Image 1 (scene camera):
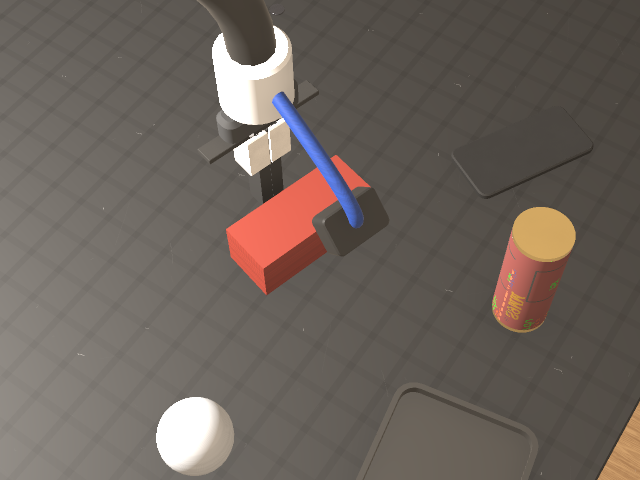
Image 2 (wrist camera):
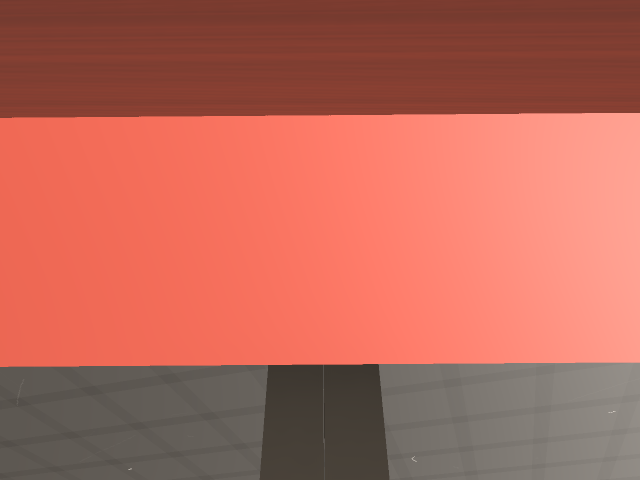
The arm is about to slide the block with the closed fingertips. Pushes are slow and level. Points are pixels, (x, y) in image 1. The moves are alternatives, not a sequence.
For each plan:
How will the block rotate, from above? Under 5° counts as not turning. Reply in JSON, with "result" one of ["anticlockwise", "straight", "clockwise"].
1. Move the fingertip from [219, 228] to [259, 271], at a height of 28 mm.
{"result": "anticlockwise"}
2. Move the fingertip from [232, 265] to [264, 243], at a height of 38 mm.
{"result": "straight"}
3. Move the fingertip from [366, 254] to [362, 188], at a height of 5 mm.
{"result": "anticlockwise"}
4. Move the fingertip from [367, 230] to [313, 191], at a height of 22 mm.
{"result": "anticlockwise"}
